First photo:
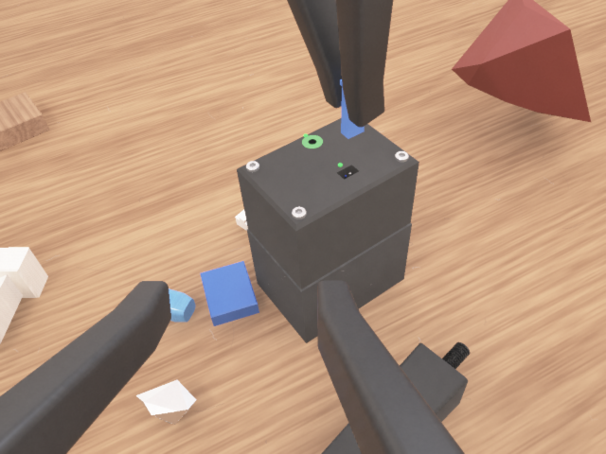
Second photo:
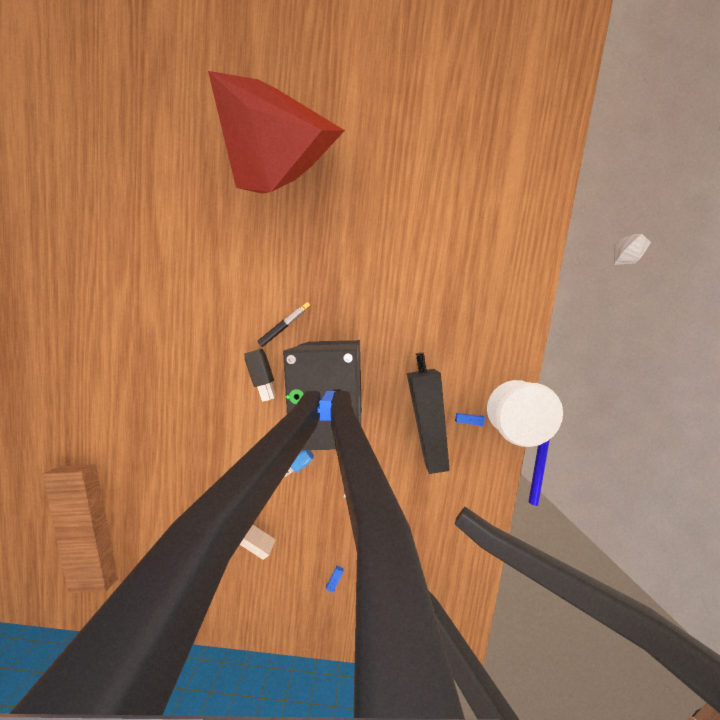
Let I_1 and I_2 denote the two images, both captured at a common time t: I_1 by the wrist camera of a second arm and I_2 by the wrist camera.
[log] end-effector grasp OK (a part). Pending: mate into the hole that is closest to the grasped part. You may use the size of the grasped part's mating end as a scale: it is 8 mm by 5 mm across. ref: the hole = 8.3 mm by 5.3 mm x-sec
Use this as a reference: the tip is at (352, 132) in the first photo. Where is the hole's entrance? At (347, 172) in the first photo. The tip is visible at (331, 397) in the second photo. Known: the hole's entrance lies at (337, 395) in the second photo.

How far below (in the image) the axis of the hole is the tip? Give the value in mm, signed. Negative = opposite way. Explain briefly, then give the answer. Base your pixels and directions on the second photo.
Tip at (331, 397), hole at (337, 395)
Gap along the axis ≈ 18.3 mm
Pushed straight in, it lands at (334, 390)
Its miss has a component of 5.5 px up in the image
Scale that way ≈ 1.55 px/mm
Offset = 5.5 / 1.55 = 3.5 mm
Final answer: -3.5

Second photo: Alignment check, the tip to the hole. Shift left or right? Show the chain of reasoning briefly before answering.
Tip at (331, 397), hole at (337, 395)
Gap along the axis ≈ 18.3 mm
Pushed straight in, it lands at (334, 390)
Its miss has a component of 3.1 px left
Scale that way ≈ 1.58 px/mm
Offset = 3.1 / 1.58 = 2.0 mm
Final answer: Right

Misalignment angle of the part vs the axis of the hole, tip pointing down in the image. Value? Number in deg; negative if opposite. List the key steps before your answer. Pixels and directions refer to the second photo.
Tip at (331, 397)
20 mm back along its center line: (326, 407)
If it were straight, that would be at (326, 408)
The difference has a component of 0.4 px up in the image
At about 1.95 px/mm, that's 0.4 / 1.95 = 0.2 mm
Its rear end leans asin(0.2 / 20) = 1° that way, so its tip points down in the image
Final answer: 1
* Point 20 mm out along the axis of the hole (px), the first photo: (348, 135)
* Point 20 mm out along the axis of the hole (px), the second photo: (334, 404)
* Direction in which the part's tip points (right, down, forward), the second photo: [0.00, -0.11, 0.99]
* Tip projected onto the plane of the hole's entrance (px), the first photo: (351, 166)

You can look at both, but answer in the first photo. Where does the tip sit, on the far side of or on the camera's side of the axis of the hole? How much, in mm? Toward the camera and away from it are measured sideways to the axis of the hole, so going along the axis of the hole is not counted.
Far side, 3.7 mm

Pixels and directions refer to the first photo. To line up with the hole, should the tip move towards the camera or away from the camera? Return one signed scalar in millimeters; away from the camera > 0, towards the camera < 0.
-3.7
